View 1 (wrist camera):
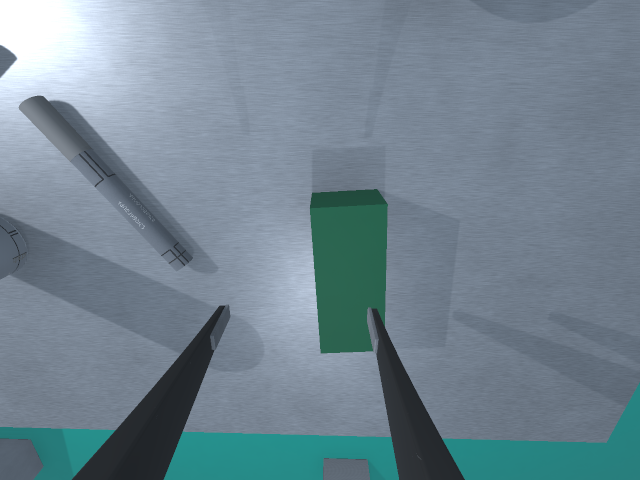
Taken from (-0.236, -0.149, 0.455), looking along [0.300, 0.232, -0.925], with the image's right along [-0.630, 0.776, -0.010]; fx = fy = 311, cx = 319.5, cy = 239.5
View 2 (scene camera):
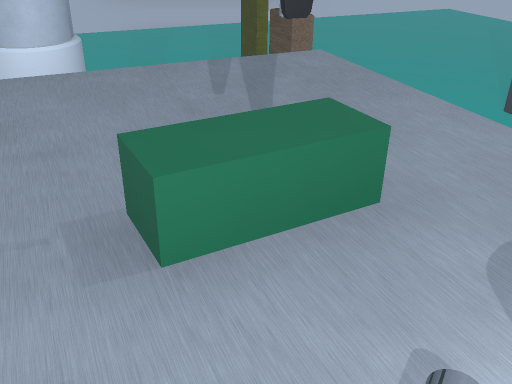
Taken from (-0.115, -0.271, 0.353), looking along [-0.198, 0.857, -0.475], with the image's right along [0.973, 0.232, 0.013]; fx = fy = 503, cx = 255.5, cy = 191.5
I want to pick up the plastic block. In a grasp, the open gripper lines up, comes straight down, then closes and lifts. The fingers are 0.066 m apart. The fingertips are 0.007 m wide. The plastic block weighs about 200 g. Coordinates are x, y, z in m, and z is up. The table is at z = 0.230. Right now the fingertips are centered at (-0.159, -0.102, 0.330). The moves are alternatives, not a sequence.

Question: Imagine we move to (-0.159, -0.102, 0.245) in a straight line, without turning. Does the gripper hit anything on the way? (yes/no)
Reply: yes

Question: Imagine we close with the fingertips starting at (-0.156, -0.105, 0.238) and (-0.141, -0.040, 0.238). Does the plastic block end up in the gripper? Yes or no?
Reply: No

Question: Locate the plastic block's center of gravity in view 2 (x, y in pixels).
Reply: (257, 170)

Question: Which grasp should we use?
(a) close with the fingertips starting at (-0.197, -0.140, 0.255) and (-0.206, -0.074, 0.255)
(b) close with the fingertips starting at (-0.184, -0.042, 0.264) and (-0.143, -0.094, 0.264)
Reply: (b)

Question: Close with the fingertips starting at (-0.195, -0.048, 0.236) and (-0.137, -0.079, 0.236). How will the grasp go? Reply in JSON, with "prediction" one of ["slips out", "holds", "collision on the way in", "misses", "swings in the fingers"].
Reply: {"prediction": "holds"}

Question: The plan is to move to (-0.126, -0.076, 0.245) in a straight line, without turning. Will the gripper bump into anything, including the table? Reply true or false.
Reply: true

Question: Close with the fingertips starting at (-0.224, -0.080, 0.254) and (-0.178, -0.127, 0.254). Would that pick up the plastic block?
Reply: Yes

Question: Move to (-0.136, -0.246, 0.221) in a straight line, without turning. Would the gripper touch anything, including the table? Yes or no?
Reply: Yes

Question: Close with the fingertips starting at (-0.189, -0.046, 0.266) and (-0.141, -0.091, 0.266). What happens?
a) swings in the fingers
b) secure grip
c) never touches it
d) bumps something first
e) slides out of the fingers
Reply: b

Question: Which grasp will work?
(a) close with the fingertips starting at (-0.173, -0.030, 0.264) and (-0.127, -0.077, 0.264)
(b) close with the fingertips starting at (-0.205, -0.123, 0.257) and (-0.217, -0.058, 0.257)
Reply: (a)

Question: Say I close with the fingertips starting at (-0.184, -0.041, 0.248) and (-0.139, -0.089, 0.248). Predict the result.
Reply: It's held firmly, and lifts cleanly.
